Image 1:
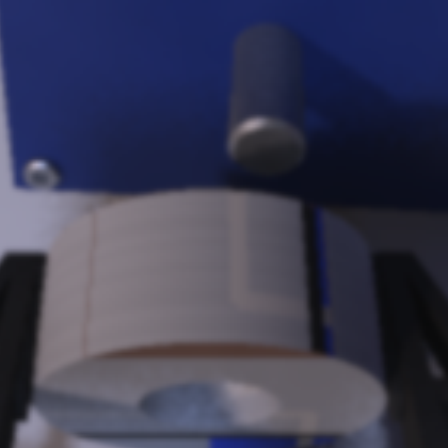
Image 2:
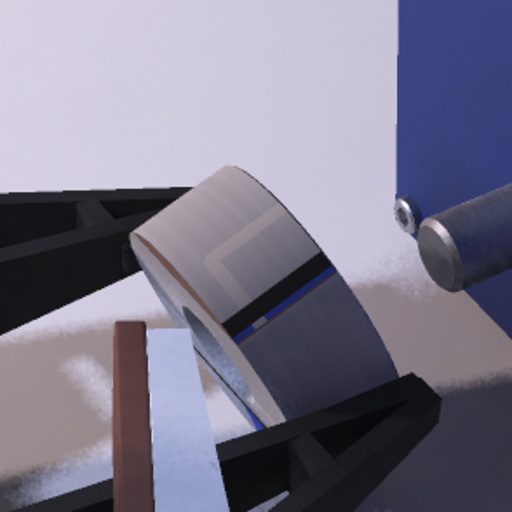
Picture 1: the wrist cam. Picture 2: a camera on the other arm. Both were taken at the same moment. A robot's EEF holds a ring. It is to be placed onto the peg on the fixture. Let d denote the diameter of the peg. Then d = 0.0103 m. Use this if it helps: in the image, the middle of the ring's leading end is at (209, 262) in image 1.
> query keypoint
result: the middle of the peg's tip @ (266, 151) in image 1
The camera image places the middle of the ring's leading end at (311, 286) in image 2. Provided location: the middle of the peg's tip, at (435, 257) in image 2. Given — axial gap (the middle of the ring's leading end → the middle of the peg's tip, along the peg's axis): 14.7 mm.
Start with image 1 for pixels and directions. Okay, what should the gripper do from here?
Swing the ring's tail end 4 degrees left and 16 degrees toward the camera, pivoting on its leading end. Move the ring 7 mm right and 3 mm toward the camera. Then slide it straight on.
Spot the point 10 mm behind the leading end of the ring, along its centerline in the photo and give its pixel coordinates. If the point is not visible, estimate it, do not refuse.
(209, 352)
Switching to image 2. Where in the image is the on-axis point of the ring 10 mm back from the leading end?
(250, 331)
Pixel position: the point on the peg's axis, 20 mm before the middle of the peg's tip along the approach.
(301, 314)
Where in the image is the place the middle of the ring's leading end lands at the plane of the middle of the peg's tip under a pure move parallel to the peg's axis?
(406, 246)
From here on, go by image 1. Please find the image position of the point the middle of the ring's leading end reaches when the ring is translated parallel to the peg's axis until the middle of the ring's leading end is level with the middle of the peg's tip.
(215, 166)
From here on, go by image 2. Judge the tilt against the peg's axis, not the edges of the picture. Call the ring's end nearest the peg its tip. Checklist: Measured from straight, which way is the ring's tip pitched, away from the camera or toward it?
The tip is pitched 9° toward the camera.
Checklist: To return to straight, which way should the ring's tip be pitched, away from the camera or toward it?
The tip should be pitched 9° away from the camera.
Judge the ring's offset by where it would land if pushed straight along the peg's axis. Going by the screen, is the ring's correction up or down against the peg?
The correction is down on the screen.
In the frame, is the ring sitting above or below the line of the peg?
Above
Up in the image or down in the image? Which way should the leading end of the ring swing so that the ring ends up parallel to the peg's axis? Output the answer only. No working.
down
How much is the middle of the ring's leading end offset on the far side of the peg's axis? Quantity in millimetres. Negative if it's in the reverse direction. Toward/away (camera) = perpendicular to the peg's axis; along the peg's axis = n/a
7
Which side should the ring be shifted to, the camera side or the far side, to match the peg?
The camera side, 7 mm.
